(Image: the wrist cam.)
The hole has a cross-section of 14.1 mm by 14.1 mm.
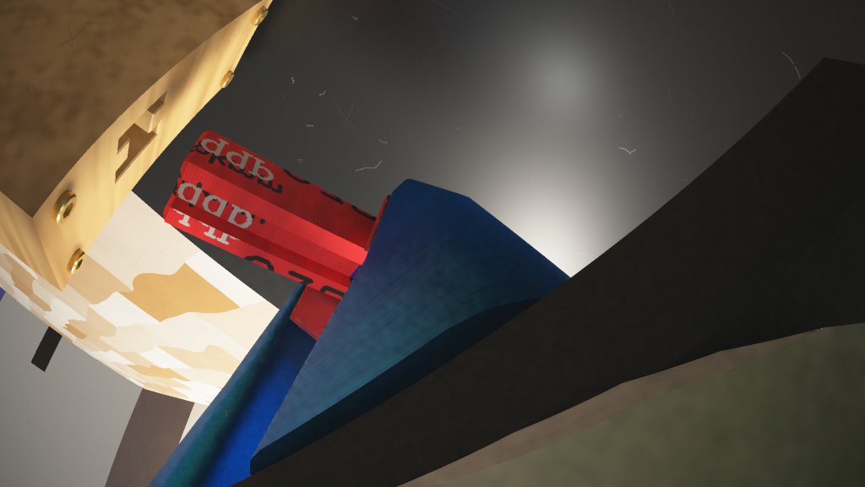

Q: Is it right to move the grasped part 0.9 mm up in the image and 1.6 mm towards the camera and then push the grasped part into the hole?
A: No. Swing the grasped part's rear end 8 deg down in the image and 5 deg towards the camera, pivoting on its leading end. Roll it 24 deg counterclockwise, as seen from its rear end. Then make that move, and slide it straight in.

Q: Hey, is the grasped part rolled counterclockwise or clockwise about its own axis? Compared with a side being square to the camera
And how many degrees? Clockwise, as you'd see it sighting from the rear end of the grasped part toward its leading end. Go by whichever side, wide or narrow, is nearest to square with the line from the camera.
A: Counterclockwise, 34 deg

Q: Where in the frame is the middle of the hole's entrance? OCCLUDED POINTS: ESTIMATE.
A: (140, 136)

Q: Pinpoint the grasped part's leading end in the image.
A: (182, 171)

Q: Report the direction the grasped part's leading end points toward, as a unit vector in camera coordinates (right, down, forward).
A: [-0.76, -0.40, -0.52]

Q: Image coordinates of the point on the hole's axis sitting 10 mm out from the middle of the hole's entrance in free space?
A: (181, 165)

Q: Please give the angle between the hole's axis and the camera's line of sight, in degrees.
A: 73 deg

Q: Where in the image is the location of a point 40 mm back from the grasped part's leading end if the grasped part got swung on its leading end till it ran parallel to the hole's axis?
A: (352, 282)

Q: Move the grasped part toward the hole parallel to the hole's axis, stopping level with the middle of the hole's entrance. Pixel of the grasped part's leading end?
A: (139, 141)
